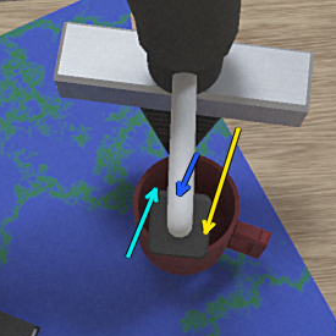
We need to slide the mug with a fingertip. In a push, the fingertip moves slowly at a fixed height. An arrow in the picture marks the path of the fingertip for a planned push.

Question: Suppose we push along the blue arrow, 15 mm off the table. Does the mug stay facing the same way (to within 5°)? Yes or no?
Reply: No
